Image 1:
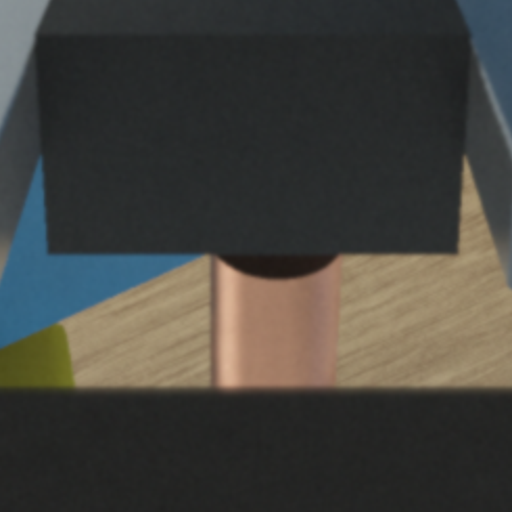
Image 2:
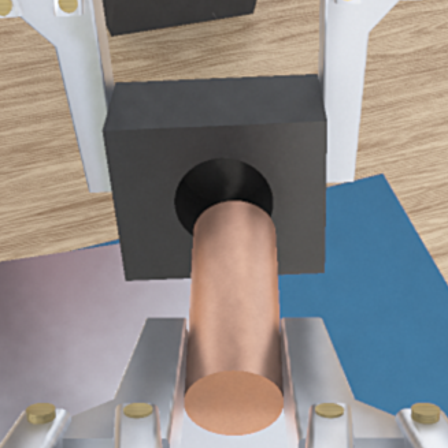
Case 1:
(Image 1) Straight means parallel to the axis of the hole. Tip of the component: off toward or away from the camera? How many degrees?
Toward, 7.3°
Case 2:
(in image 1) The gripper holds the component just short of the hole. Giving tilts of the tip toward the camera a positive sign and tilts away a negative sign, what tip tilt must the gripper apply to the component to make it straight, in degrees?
-7.3°
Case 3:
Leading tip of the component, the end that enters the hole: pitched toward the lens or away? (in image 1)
Toward the lens
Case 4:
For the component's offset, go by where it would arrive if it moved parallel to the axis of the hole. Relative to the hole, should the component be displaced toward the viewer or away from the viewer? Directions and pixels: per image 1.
Toward the viewer
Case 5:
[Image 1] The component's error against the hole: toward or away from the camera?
Away
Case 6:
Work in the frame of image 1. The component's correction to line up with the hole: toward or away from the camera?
Toward
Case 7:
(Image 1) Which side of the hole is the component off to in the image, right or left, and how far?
Right, 2.5 mm
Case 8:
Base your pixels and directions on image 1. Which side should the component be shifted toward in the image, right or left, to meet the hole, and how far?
Left, 2.5 mm
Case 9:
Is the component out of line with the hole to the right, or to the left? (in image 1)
right
